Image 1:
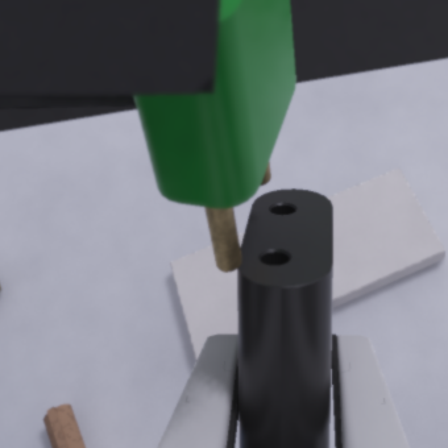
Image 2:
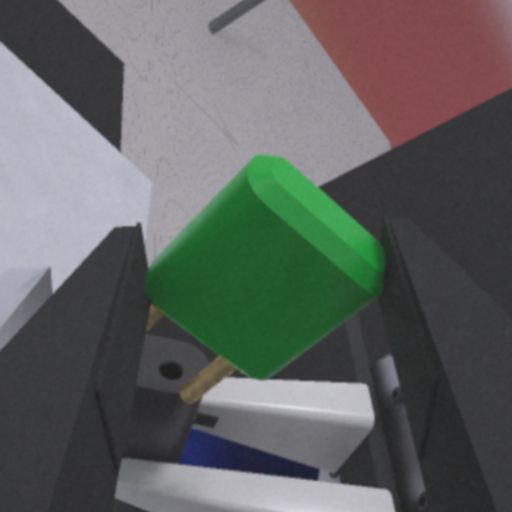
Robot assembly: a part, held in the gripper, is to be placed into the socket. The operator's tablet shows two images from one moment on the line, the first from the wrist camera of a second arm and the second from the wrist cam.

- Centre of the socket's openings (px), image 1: [279, 231]
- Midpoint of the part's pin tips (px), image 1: [245, 218]
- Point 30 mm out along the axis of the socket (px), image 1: [279, 74]
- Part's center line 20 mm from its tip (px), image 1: [232, 135]
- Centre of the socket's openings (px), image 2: [129, 362]
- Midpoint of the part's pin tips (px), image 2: [152, 371]
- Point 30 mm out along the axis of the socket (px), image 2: [154, 261]
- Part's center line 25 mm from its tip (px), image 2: [224, 308]
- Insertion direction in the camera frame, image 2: [-0.29, 0.75, 0.60]
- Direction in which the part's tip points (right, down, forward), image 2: [-0.66, 0.57, 0.50]
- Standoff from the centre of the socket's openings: 4.7 mm
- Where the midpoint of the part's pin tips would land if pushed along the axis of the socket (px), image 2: [148, 385]
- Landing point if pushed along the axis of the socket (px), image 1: [245, 243]

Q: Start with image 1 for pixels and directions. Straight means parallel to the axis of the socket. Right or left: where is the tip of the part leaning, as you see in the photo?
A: right

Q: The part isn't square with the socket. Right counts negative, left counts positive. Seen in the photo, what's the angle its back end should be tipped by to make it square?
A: -4.8°

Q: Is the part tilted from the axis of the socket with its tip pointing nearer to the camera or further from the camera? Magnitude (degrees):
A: 23.7 degrees further

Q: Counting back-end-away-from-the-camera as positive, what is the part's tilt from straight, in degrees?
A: -23.7 degrees

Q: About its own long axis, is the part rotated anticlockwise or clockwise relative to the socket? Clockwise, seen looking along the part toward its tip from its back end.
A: Clockwise

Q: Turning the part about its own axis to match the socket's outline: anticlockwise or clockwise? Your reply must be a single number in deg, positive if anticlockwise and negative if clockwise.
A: 10.8

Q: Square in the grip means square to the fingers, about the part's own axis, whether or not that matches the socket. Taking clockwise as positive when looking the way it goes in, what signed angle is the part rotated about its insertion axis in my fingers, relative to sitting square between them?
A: 12.9°

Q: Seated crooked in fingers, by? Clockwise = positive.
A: +12.9°

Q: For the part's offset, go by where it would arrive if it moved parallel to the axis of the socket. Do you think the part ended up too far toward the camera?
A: Yes

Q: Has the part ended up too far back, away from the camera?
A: No
